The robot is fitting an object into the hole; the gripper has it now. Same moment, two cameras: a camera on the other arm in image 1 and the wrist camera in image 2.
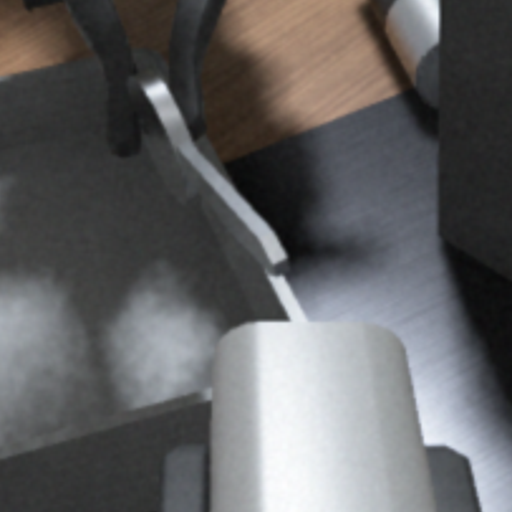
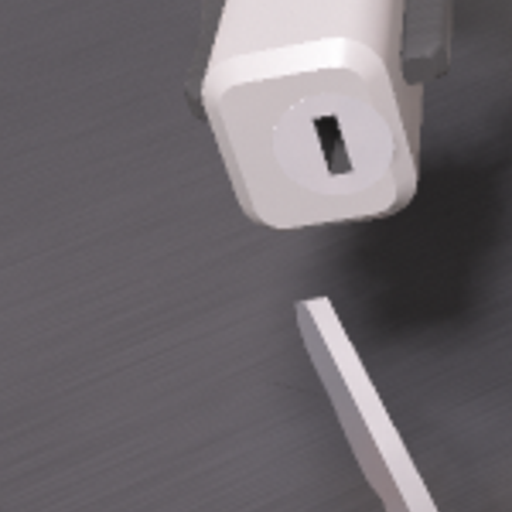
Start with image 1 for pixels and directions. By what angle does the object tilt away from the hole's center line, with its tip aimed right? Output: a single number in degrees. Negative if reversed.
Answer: 23
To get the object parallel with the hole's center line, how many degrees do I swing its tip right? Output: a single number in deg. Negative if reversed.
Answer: -23
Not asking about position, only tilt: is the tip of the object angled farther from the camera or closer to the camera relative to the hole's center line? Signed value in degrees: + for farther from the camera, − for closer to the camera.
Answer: -6
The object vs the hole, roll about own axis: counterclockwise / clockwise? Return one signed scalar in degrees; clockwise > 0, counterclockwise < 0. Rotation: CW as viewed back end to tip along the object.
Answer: 14
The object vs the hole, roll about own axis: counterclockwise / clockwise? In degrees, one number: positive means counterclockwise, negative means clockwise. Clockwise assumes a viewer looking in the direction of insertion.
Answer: -14
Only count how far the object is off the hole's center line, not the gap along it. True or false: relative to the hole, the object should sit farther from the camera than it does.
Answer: False
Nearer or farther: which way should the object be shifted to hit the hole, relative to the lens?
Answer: Nearer
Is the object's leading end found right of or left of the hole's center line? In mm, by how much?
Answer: Right, 1.0 mm
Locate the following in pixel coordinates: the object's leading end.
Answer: [281, 267]
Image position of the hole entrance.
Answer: [281, 393]
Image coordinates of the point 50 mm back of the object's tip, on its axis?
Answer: [155, 125]
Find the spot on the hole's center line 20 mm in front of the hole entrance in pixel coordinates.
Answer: [274, 278]
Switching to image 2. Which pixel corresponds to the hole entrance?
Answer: [333, 145]
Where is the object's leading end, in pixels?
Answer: [306, 308]
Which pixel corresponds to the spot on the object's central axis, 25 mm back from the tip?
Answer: [399, 493]
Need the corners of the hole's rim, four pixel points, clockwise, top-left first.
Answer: [311, 118], [336, 114], [353, 171], [330, 176]
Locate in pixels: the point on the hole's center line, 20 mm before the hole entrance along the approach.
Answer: [317, 259]
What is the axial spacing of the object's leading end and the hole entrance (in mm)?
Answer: 24.8 mm
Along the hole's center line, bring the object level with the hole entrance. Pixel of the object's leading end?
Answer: [327, 162]
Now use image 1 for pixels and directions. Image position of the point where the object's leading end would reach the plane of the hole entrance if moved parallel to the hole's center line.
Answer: [291, 407]
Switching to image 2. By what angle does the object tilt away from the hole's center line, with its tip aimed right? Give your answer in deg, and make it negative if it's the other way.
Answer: -23
